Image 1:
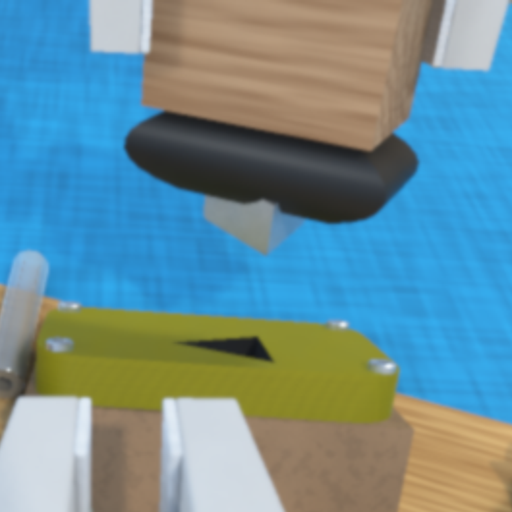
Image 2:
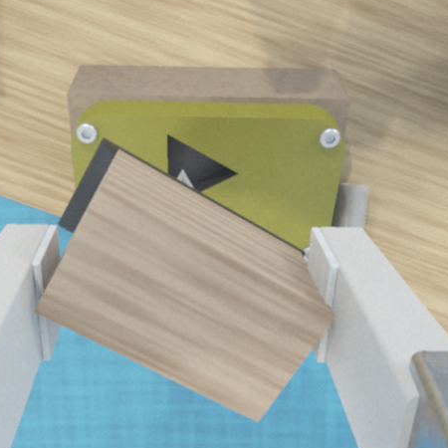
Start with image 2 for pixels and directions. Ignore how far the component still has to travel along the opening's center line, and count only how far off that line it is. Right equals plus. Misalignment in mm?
-2 mm
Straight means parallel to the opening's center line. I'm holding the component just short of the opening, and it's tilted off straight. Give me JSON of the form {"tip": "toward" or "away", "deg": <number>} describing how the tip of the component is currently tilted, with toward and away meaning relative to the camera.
{"tip": "away", "deg": 15}
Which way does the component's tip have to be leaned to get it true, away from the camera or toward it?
Toward
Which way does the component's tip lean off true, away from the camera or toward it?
Away
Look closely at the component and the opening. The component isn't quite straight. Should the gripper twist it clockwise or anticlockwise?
anticlockwise
